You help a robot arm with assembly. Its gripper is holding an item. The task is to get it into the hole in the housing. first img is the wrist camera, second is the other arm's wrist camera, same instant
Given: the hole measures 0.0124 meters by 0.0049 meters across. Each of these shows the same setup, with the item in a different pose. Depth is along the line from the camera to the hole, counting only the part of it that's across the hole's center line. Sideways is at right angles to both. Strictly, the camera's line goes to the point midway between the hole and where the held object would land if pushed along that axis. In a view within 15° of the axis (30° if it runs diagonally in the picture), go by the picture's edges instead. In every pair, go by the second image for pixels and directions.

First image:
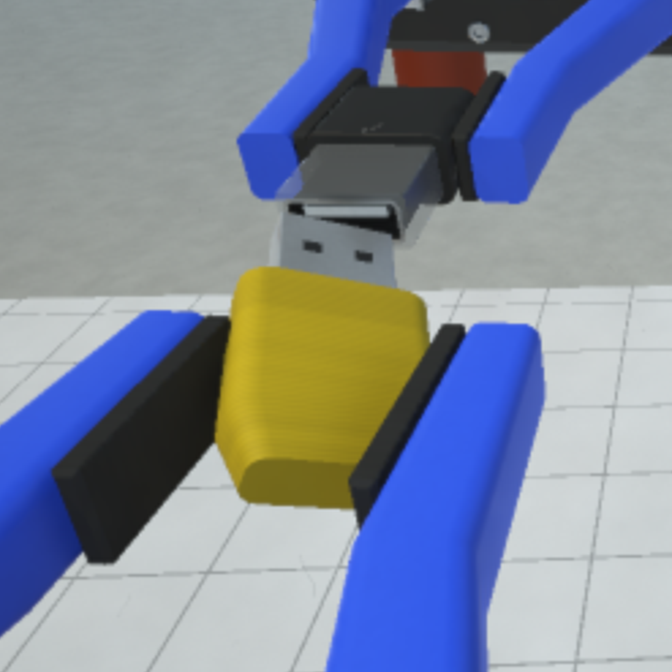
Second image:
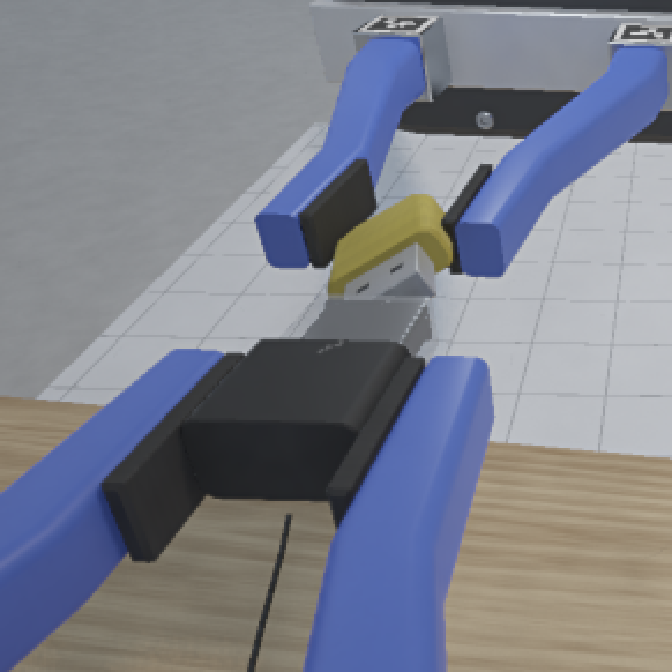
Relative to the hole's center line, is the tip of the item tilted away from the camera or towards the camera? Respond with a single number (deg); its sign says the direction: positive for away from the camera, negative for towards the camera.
-16
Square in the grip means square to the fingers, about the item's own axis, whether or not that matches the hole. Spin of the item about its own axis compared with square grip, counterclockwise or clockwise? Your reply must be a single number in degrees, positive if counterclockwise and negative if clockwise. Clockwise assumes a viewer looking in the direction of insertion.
-29
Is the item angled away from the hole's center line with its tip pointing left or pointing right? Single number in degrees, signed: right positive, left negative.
11
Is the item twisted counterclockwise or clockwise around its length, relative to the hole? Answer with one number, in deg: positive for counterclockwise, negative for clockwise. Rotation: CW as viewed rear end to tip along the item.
-28

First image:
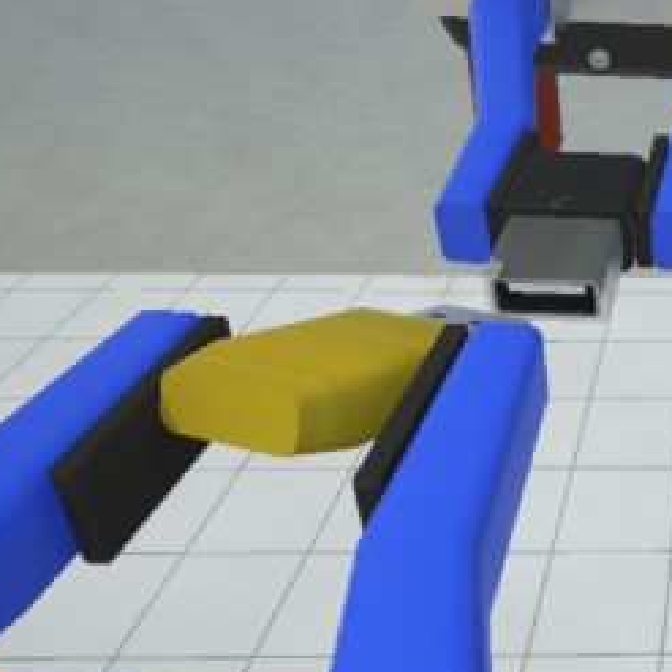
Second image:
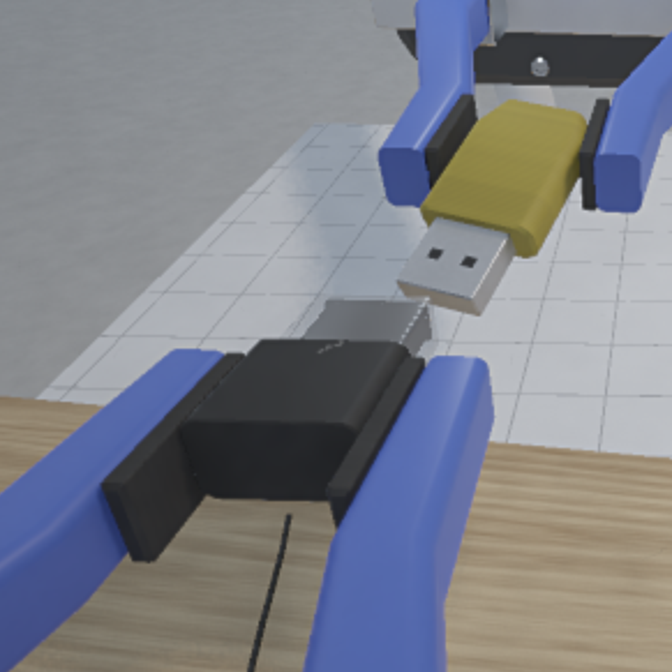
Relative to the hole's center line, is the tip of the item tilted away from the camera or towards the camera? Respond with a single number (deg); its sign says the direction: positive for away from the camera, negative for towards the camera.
32
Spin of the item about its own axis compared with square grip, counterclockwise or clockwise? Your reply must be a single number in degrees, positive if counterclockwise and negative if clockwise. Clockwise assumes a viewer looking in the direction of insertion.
-4
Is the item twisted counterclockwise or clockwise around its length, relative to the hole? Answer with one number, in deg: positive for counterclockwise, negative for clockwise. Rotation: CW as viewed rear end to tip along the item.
0

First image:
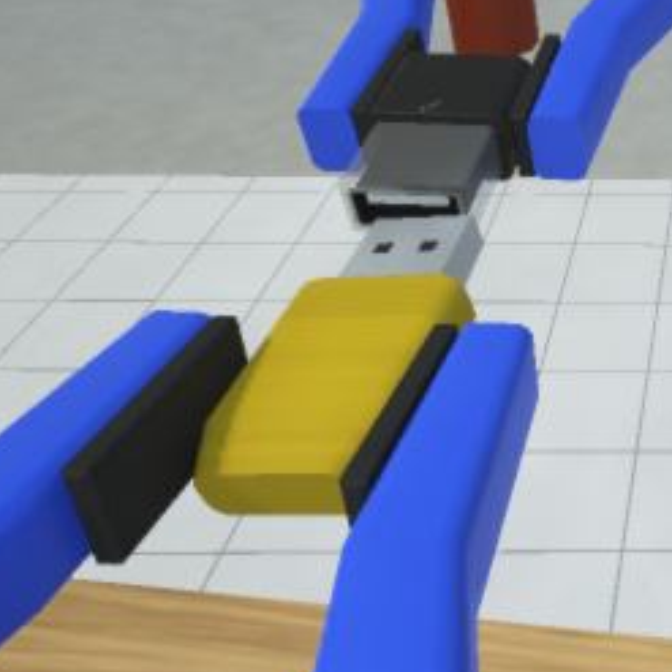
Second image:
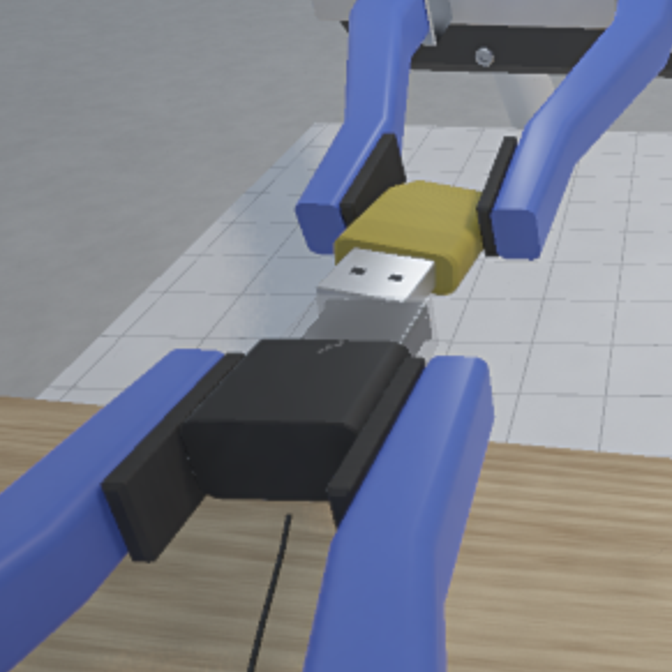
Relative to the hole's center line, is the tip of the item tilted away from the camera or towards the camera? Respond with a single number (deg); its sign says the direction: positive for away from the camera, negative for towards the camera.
3
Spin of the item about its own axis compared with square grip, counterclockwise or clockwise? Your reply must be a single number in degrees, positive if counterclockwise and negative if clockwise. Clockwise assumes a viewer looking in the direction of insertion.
8
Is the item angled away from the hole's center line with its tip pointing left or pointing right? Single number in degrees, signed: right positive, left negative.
-2
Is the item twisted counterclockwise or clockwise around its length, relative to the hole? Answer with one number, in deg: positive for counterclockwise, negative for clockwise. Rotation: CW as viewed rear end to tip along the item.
8

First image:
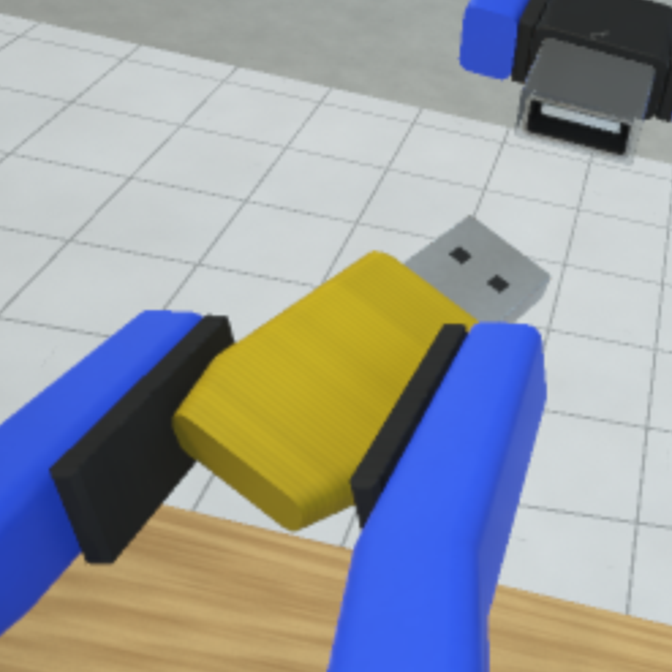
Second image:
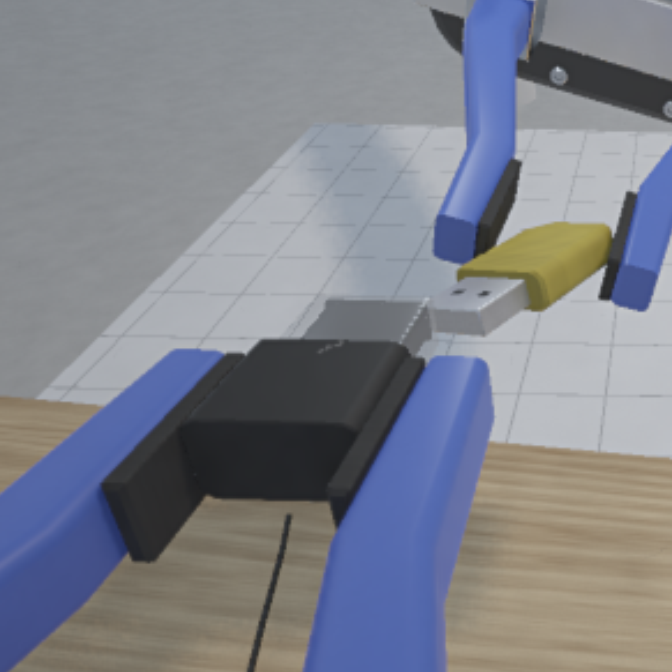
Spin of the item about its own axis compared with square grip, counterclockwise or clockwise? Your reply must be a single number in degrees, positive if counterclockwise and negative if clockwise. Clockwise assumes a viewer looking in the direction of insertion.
-26
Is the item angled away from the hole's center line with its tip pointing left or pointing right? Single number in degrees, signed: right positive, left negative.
-20
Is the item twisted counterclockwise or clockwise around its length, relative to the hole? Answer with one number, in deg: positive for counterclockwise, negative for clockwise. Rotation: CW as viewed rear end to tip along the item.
-10

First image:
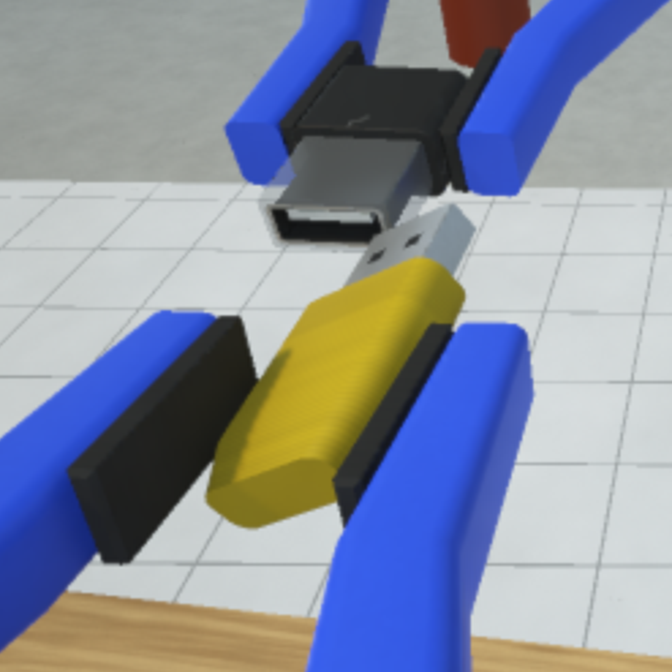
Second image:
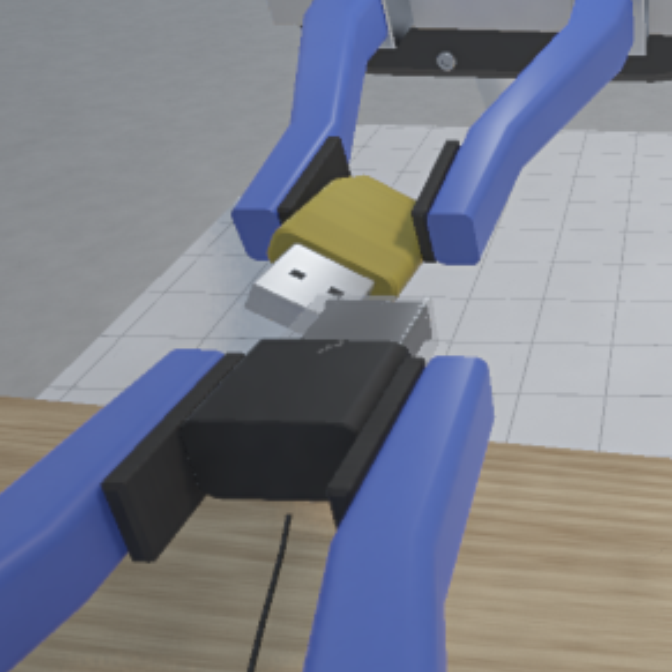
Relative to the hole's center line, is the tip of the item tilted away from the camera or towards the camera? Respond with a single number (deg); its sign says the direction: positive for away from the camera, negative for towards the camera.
1
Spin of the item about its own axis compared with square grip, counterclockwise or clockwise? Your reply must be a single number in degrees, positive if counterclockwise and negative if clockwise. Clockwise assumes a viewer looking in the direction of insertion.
29
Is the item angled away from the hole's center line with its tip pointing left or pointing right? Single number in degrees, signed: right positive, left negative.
0
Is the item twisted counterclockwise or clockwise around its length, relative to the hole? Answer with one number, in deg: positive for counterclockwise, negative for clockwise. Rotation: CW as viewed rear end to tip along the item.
29

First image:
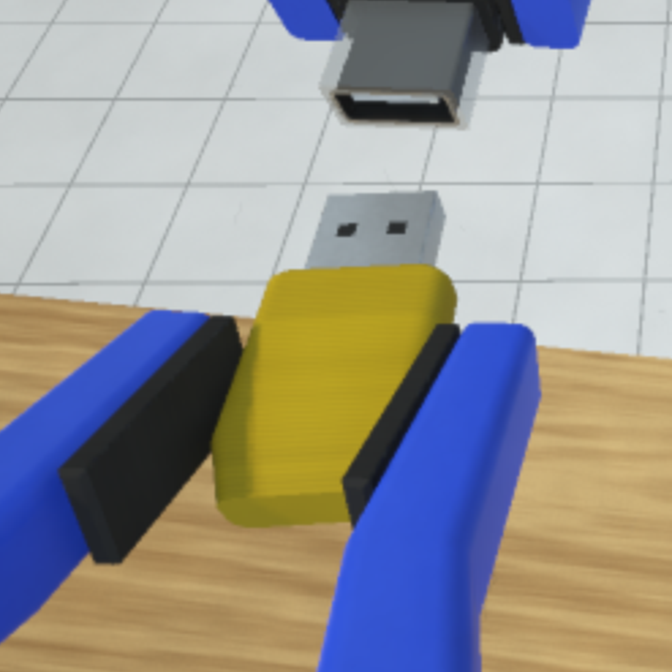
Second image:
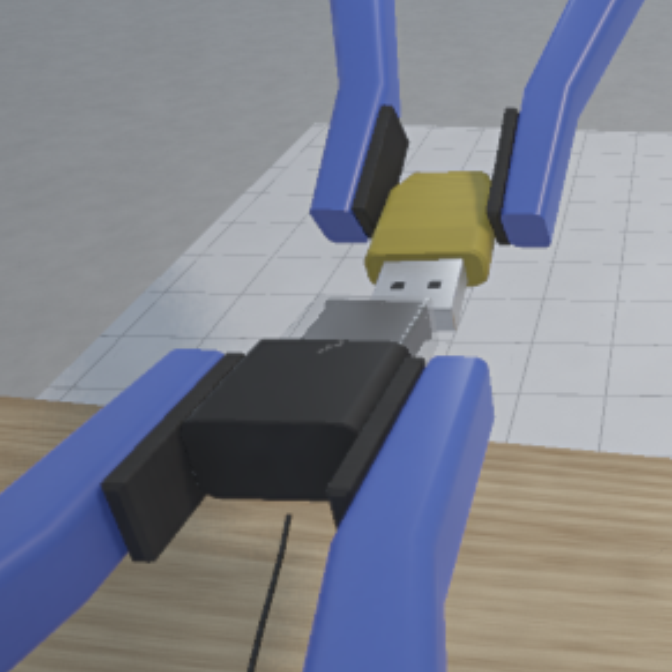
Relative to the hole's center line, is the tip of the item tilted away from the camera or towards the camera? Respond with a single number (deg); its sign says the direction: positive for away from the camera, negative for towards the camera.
5
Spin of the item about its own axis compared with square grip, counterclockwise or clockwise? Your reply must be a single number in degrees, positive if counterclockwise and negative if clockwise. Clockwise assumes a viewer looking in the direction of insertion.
1
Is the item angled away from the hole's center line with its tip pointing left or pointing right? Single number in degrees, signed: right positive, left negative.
11
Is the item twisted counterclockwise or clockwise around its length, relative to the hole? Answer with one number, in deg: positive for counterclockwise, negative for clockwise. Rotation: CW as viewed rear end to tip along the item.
0
